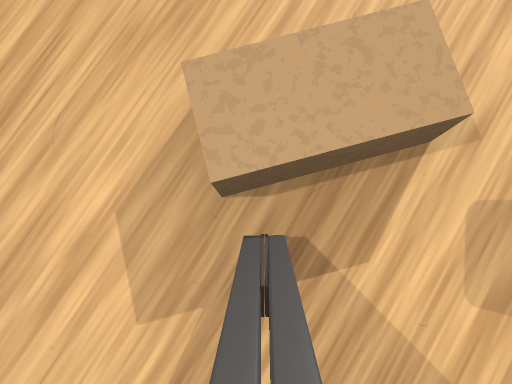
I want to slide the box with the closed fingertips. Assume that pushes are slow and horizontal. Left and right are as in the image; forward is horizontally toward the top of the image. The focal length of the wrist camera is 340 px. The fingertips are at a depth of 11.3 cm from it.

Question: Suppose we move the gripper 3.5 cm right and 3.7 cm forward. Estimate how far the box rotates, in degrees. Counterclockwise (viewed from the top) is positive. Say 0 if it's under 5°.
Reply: 12

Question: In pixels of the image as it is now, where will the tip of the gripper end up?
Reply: (363, 141)
